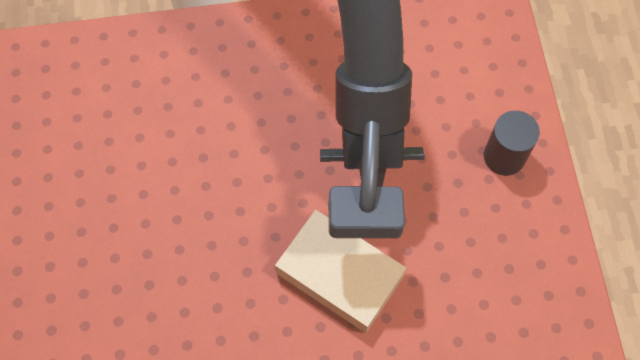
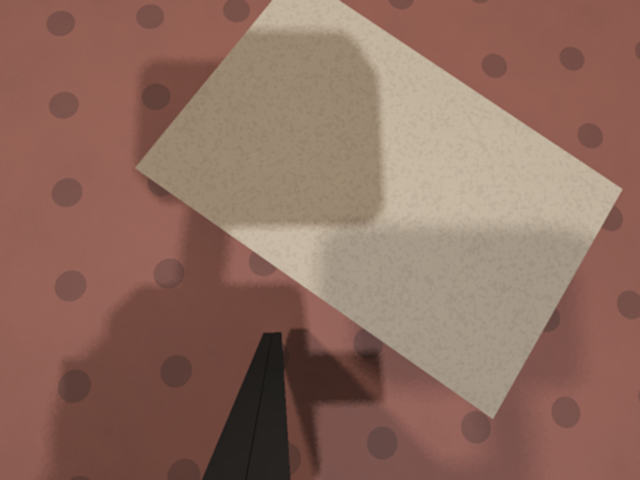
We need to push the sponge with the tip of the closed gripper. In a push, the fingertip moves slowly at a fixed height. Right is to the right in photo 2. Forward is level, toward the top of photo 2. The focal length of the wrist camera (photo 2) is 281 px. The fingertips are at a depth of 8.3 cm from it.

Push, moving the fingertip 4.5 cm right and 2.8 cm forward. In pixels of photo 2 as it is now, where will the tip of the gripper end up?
[419, 250]

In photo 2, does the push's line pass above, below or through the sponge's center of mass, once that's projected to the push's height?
Below it

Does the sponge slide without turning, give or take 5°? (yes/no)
no
